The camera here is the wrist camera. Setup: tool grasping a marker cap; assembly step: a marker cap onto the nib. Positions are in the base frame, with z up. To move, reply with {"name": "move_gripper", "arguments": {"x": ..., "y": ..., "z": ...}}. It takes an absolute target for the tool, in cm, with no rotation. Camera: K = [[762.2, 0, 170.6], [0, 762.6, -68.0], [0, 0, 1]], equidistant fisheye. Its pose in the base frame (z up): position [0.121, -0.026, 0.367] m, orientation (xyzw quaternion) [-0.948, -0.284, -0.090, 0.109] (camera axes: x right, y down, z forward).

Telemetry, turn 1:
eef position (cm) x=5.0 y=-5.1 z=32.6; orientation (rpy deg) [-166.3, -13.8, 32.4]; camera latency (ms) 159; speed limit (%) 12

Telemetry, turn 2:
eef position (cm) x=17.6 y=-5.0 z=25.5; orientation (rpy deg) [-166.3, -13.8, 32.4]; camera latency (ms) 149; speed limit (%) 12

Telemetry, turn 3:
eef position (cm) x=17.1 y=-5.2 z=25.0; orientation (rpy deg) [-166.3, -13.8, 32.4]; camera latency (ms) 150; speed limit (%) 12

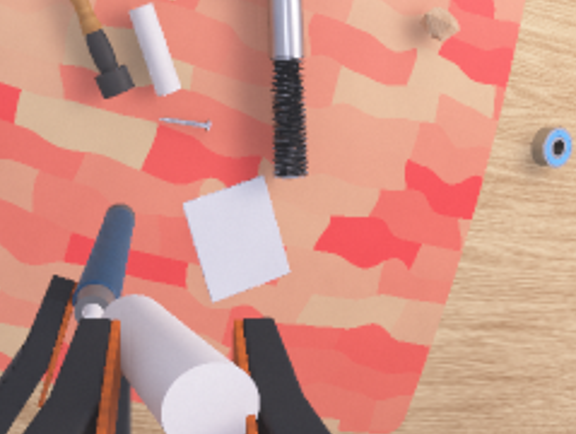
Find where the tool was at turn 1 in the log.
x=5.0 y=-5.1 z=32.6
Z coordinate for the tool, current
25.0
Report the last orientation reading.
[-166.3, -13.8, 32.4]
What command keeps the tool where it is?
{"name": "move_gripper", "arguments": {"x": 17.1, "y": -5.2, "z": 25.0}}
